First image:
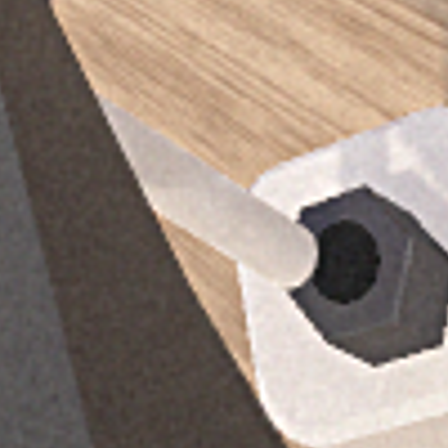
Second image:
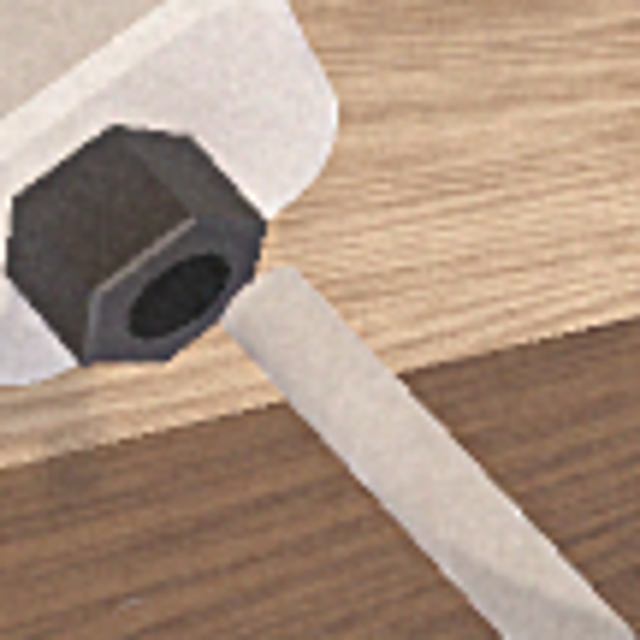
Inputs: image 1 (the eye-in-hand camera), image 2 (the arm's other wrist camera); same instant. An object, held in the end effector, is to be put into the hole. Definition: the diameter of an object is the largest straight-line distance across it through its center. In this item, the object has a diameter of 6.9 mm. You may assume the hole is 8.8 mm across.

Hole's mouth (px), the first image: (344, 261)
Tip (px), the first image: (290, 256)
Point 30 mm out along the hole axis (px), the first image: (187, 175)
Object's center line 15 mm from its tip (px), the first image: (209, 205)
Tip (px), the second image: (260, 299)
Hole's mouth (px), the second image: (179, 296)
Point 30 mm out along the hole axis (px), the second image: (428, 583)
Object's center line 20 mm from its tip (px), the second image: (433, 488)
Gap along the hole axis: 3.9 mm
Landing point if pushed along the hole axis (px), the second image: (229, 264)
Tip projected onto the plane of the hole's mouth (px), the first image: (309, 266)
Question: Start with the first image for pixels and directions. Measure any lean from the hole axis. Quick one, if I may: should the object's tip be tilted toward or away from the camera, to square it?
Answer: Away
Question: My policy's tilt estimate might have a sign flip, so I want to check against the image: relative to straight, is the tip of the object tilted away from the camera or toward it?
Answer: The tip is tilted toward the camera.
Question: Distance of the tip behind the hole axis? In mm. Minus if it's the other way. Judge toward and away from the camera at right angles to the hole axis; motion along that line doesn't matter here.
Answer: 3.8
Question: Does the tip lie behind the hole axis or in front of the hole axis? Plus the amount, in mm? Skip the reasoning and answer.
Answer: 3.8 mm behind
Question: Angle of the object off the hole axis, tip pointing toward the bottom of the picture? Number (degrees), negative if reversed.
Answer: 2.8
